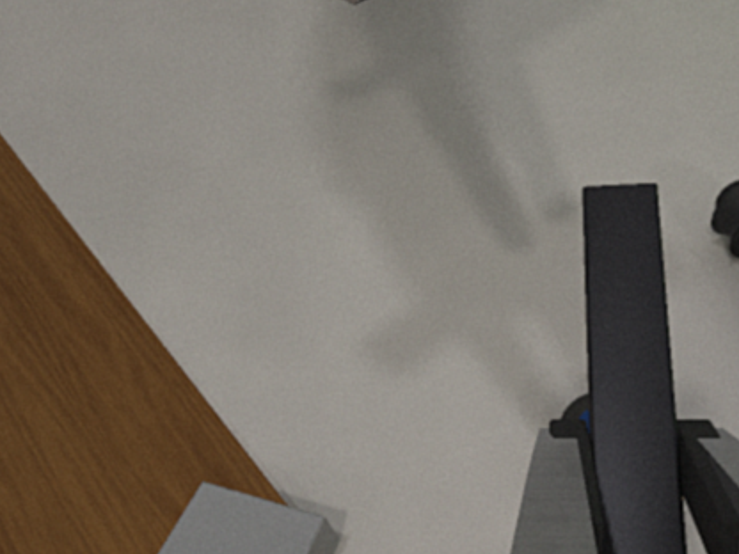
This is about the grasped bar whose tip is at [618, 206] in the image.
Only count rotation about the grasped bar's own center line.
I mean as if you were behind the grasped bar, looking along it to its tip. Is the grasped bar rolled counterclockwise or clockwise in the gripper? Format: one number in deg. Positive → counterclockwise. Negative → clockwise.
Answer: 4.3
